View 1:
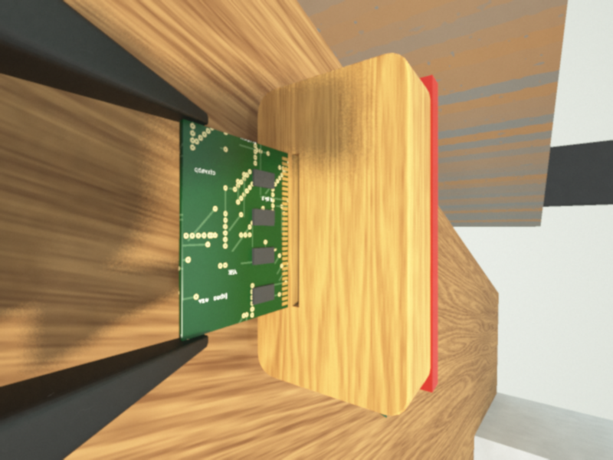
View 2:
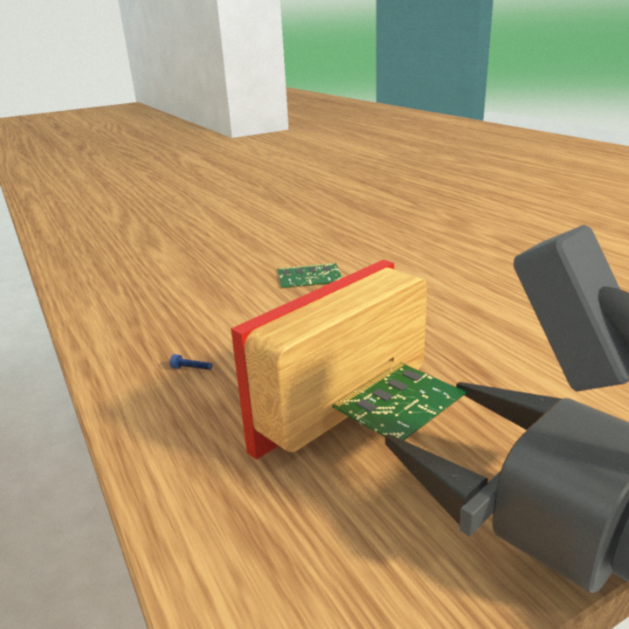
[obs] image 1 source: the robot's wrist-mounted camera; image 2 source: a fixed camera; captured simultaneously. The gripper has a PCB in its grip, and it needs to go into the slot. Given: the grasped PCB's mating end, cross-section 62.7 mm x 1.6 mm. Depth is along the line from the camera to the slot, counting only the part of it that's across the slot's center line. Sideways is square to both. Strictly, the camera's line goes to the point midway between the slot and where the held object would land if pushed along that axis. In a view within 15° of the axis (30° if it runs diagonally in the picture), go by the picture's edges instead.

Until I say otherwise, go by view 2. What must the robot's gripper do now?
It's lined up and straight, so guide it straight in.
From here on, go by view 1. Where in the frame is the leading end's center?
(286, 230)
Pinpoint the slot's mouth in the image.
(295, 230)
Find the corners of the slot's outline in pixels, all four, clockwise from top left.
(291, 154), (299, 153), (299, 307), (291, 306)
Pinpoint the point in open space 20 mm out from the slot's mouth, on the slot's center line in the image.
(264, 230)
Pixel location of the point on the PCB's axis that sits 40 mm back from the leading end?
(206, 230)
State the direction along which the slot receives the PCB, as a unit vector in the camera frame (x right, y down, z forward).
[0.56, 0.00, 0.83]
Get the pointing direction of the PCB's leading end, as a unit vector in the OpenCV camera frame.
[0.56, 0.00, 0.83]
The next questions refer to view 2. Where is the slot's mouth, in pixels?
(360, 379)
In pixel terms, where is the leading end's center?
(367, 383)
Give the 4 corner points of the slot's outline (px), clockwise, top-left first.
(322, 400), (394, 356), (393, 361), (323, 405)
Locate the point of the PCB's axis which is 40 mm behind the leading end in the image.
(421, 410)
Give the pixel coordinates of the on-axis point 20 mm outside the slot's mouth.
(385, 392)
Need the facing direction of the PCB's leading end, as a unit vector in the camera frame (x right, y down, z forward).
[-0.69, -0.30, 0.66]
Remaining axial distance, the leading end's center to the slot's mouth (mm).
6.2 mm
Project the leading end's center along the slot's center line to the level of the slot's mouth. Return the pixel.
(360, 379)
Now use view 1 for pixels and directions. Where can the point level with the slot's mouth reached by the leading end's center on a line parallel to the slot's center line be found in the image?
(295, 230)
